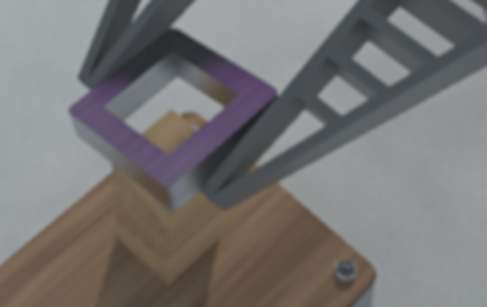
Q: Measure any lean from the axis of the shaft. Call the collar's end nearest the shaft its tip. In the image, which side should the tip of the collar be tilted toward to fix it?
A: Left
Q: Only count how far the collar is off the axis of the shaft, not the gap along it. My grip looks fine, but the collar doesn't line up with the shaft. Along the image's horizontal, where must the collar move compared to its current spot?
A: To the left of it.
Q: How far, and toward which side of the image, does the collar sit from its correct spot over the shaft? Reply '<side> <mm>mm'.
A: right 0.7mm
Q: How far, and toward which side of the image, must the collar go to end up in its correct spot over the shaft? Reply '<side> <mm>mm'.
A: left 0.7mm
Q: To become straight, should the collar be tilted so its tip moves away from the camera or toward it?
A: It should be tilted so its tip moves away from the camera.
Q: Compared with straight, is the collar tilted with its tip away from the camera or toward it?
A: It's tilted with its tip toward the camera.
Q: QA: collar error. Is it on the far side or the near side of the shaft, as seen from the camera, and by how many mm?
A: Near side, 0.7 mm
